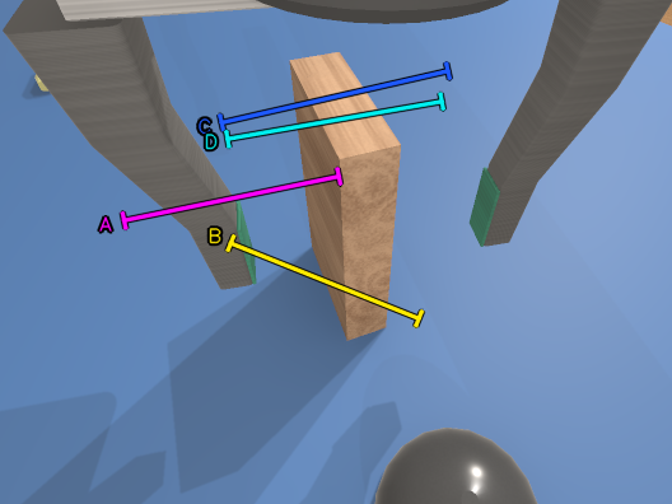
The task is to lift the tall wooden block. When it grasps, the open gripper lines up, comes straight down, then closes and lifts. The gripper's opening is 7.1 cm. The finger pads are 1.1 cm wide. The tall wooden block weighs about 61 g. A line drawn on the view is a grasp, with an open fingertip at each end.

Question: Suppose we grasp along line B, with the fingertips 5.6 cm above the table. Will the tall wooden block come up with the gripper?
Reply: No
